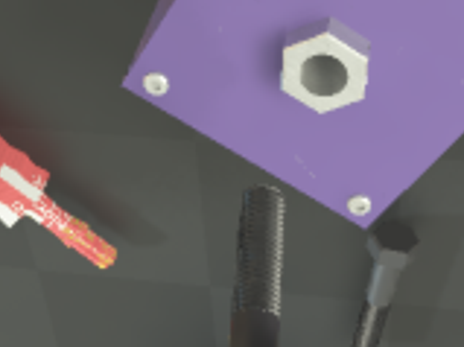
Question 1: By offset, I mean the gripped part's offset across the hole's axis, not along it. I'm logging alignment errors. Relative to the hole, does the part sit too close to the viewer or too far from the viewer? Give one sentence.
It sits too far from the viewer.
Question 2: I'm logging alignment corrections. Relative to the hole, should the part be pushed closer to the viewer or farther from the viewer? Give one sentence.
It should be pushed closer to the viewer.
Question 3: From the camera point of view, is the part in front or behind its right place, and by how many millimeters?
Behind, 7.6 mm
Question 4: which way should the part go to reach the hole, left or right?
right
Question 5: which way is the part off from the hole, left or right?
left
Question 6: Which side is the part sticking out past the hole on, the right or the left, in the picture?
left
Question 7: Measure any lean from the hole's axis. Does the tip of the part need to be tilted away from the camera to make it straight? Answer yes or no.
yes
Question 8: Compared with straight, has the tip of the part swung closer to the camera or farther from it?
closer
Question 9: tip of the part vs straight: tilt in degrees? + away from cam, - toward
-4°
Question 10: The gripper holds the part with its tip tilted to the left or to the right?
The tip is tilted to the left.
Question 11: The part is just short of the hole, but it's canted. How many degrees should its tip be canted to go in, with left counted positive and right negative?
-7°
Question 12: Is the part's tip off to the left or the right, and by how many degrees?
The left, 7°
